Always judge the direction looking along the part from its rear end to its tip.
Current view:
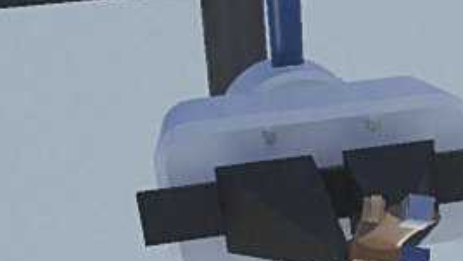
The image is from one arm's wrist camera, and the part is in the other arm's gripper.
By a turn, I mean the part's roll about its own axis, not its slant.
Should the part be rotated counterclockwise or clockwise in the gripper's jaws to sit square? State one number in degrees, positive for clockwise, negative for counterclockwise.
+16
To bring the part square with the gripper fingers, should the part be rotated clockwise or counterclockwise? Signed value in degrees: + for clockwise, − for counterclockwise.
+16
